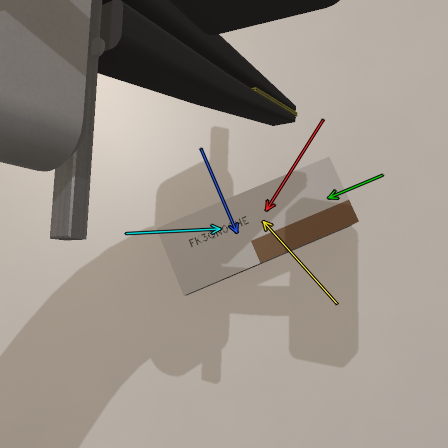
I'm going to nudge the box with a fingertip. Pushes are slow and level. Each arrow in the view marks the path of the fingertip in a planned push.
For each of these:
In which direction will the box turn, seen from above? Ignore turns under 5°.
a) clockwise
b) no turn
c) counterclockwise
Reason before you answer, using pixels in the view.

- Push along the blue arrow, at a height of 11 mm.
Center of mass: (256, 227)
Path: (201, 149) to (236, 232)
Looking along the push, its line passes 11 mm right of the center of mass.
Pushing on the right turns it counterclockwise.
Answer: c
